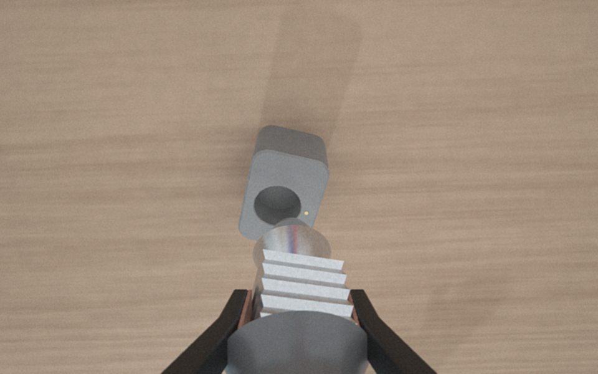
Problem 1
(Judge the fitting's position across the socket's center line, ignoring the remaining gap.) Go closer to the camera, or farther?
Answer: Farther.

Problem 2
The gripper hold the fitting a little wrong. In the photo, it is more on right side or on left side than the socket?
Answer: Right side

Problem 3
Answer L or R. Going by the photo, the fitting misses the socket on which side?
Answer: R

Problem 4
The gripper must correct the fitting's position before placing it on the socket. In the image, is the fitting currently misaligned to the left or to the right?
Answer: To the right

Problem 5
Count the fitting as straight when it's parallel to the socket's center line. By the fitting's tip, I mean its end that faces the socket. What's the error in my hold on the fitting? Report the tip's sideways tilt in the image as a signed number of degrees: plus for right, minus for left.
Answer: -3°

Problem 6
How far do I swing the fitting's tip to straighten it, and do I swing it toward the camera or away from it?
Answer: 3°, away from the camera

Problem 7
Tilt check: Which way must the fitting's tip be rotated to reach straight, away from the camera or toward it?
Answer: The tip must be rotated 3° away from the camera.
